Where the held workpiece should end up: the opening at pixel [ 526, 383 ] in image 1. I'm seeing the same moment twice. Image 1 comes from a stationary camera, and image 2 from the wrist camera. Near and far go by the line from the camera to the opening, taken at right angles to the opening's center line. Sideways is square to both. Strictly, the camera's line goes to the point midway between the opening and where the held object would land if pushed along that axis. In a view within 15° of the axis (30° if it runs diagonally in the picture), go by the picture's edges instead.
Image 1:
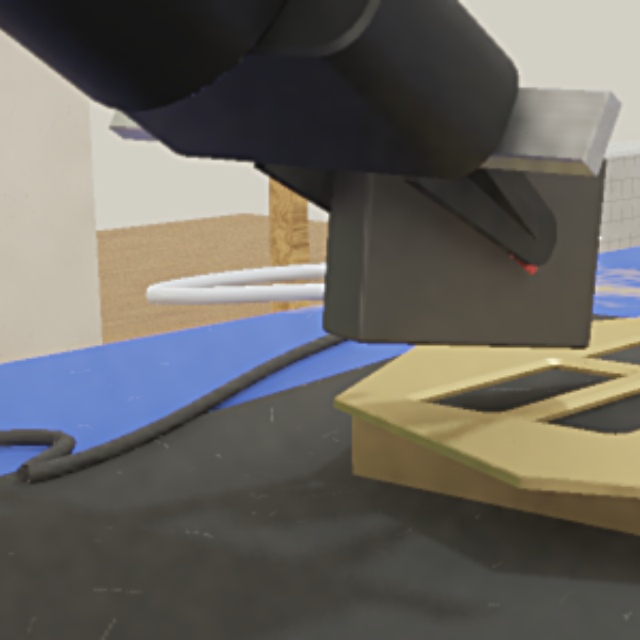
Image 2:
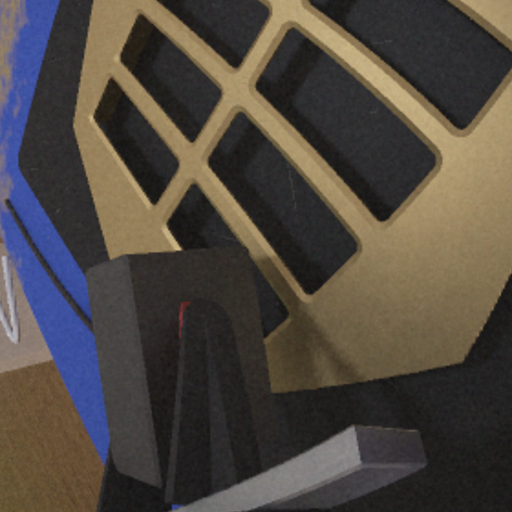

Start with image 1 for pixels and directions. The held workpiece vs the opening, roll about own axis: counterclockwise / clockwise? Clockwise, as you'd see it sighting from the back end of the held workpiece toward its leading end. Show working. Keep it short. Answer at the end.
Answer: Across its leading end, its midline runs from [341, 337] to [564, 344]
Matched to the opening, that would run from [377, 345] to [527, 337]
So it's rolled about 27° clockwise
Final answer: Clockwise
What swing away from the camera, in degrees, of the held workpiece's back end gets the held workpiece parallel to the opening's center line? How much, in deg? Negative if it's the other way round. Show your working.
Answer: If it were straight, the held workpiece would be seen about 80° from end-on
It's seen about 84° from end-on
Its back end leans 84 - 80 = 4° farther from the camera, so its leading end points closer to the camera
Final answer: -4
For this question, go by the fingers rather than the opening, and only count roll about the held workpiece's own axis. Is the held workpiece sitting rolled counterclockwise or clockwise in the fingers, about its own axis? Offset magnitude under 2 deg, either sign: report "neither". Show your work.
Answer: Across its leading end, its midline runs from [341, 337] to [564, 344]
Square in the fingers, that would run from [377, 345] to [527, 337]
So it's rolled about 27° clockwise
Final answer: Clockwise
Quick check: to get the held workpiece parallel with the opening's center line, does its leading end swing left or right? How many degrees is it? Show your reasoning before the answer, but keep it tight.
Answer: Leading end at [456, 341]
20 mm back along its center line: [463, 252]
If it were straight, that would be at [457, 253]
The difference has a component of 5.8 px right
At about 4.42 px/mm, that's 5.8 / 4.42 = 1.3 mm
Its back end leans asin(1.3 / 20) = 4° that way, so its leading end points left
Final answer: 4 deg right
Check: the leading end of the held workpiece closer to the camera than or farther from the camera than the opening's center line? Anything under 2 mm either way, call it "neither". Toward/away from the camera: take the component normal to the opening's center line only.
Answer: Closer
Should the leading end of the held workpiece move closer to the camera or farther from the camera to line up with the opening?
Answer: Farther
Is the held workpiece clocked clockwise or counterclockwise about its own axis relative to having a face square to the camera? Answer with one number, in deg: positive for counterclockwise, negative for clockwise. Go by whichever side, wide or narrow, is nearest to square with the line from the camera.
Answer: 26
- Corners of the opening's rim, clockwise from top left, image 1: [409, 397], [554, 359], [634, 371], [493, 411]
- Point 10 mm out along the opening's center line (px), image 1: [526, 343]
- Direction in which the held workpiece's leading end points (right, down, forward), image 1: [-0.08, 0.97, 0.23]
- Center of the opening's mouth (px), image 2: [219, 265]
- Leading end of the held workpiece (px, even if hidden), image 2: [240, 345]
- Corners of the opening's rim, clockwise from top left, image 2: [191, 180], [289, 315], [246, 353], [162, 224]
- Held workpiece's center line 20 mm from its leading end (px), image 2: [190, 357]
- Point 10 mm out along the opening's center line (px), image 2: [199, 270]
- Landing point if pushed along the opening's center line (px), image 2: [268, 332]
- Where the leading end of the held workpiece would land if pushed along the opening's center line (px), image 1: [456, 404]
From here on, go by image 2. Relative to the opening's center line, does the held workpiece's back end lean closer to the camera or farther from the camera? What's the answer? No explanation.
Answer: Farther
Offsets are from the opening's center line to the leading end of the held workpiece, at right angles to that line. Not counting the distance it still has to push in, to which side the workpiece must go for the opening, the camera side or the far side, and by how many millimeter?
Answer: To the far side, 12.2 mm.
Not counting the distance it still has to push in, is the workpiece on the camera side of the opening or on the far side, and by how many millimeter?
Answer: On the camera side, 12.2 mm.
